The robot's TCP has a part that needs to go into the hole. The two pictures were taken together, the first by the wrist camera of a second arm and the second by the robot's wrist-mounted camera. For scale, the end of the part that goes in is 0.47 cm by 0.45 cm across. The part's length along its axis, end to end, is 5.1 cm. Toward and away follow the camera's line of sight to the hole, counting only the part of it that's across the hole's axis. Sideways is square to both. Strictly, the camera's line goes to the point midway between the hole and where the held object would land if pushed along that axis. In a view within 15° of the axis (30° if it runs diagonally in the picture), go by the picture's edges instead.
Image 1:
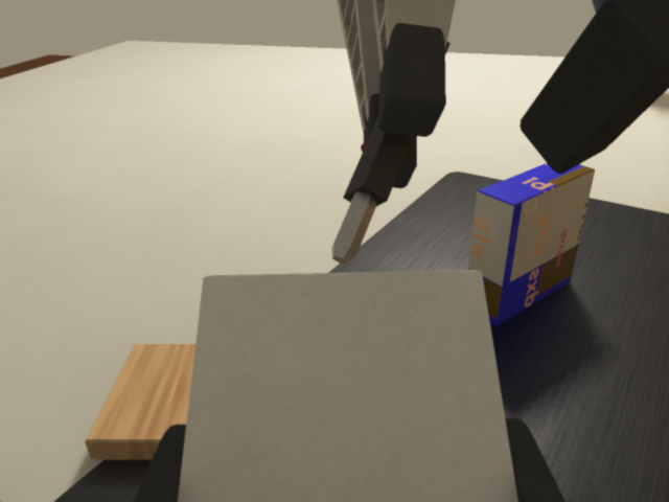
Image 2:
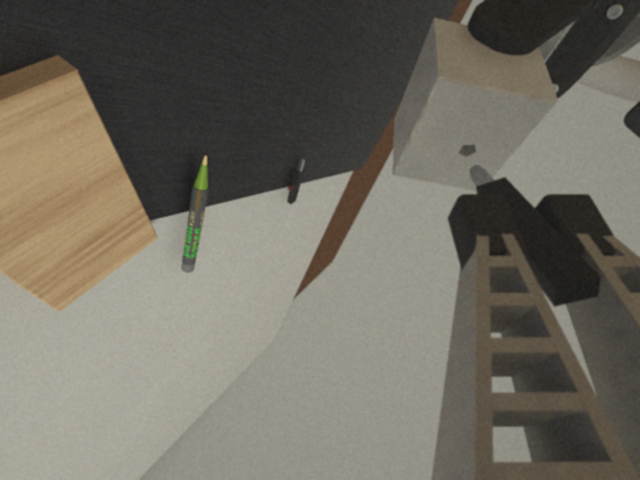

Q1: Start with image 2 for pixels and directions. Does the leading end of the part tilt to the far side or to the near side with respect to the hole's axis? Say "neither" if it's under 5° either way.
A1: far side

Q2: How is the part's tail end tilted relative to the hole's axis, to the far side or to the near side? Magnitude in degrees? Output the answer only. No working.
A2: near side, 16°

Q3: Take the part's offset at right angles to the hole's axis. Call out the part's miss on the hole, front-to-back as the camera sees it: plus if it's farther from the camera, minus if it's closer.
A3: -0.8 mm

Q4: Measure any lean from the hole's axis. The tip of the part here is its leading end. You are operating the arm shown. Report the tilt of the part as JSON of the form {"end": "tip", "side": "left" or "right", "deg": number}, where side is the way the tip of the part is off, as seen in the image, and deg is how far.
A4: {"end": "tip", "side": "left", "deg": 16}

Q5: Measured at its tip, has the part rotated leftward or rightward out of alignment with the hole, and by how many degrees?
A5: Leftward, 16°

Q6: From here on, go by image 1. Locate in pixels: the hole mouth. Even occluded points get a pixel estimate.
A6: (332, 310)

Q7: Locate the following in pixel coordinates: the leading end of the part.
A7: (339, 260)

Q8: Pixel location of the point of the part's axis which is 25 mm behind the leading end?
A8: (386, 145)

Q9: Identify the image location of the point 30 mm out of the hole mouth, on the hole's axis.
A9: (330, 165)

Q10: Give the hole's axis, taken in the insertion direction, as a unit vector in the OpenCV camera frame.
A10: [0.01, 0.87, -0.49]

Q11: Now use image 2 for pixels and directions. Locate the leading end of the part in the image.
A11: (474, 169)

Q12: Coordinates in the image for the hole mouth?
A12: (467, 150)

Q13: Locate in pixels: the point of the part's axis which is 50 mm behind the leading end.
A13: (572, 287)

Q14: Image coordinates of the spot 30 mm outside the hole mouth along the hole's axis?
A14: (477, 227)

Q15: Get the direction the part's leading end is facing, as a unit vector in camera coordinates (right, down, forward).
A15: [-0.01, -0.61, 0.80]

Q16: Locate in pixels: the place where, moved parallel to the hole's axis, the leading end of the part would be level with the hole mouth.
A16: (471, 147)

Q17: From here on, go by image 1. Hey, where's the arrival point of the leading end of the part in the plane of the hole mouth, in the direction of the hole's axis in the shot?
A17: (340, 309)

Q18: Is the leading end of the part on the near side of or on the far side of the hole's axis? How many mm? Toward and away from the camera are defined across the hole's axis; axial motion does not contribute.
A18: near side, 0.6 mm
